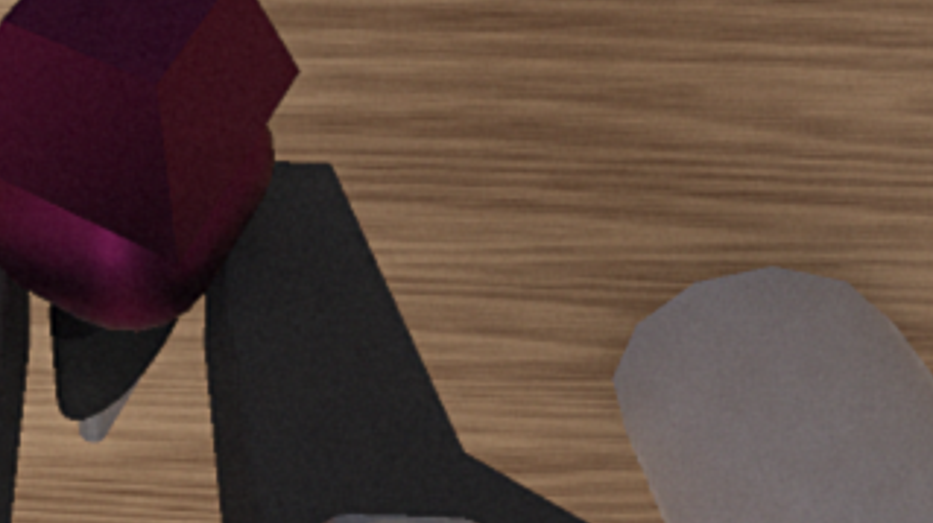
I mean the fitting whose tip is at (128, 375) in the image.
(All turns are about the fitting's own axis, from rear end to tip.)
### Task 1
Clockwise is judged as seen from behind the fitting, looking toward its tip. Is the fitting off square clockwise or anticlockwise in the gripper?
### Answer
Clockwise

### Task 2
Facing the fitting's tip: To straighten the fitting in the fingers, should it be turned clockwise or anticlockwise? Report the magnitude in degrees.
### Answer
29.3° clockwise

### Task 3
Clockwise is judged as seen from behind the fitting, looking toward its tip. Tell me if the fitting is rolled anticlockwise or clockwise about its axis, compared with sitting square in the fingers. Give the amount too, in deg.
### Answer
29.3° clockwise

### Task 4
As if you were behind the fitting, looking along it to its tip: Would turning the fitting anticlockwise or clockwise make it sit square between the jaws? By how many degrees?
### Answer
29.3° anticlockwise
